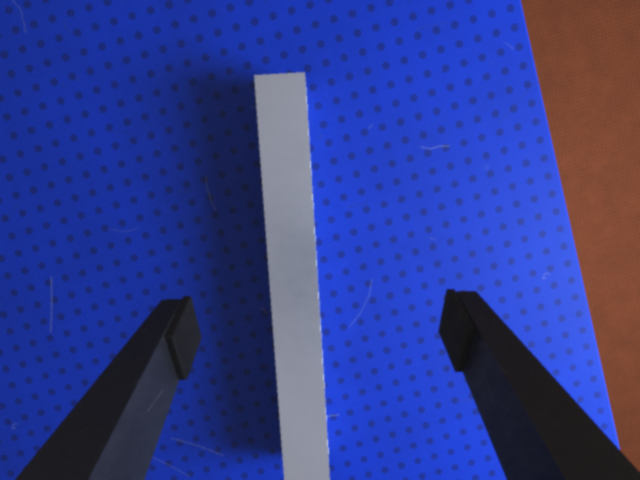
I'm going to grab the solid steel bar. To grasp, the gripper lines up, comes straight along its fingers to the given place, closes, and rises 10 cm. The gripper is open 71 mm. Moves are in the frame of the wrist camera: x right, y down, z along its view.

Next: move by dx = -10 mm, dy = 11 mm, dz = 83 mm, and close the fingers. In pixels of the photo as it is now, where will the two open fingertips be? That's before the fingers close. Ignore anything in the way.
(231, 303) and (368, 299)

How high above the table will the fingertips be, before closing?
33 mm

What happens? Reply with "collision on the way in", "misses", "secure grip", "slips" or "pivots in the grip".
misses
